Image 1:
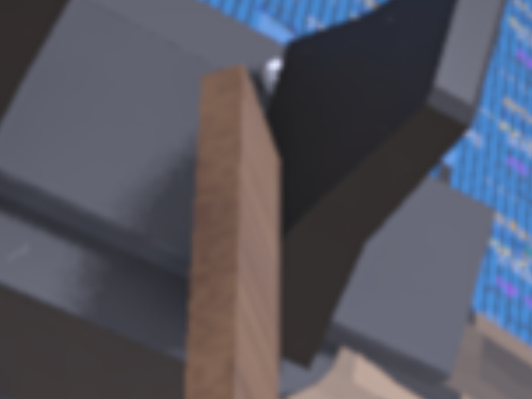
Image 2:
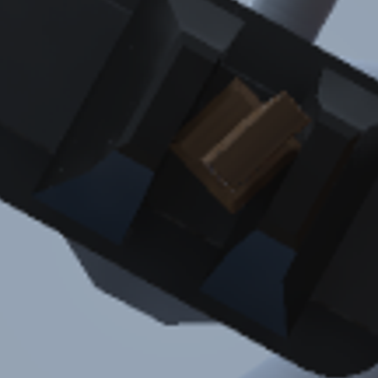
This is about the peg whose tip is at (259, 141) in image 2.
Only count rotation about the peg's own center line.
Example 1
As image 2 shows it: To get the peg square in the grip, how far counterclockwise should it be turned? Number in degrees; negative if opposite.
17.7
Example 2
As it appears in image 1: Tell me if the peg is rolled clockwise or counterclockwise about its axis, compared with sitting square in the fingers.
counterclockwise
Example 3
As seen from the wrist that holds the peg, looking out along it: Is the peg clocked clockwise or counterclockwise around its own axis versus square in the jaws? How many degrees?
counterclockwise, 17.7°
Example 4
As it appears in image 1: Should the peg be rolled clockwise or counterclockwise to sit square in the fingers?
clockwise
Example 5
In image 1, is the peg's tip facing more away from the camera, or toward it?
away
